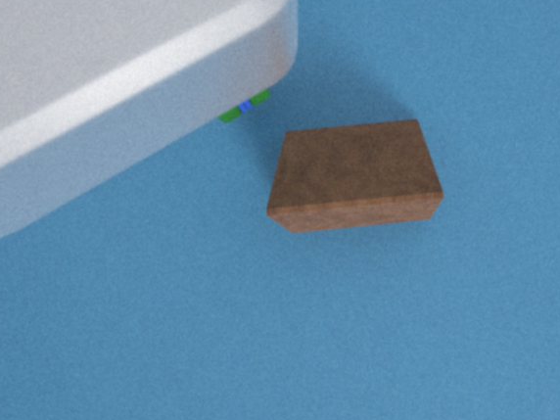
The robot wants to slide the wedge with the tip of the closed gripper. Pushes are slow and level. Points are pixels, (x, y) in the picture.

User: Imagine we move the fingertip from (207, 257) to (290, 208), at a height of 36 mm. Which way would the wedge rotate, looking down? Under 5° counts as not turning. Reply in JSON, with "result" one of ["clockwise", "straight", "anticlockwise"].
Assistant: {"result": "straight"}
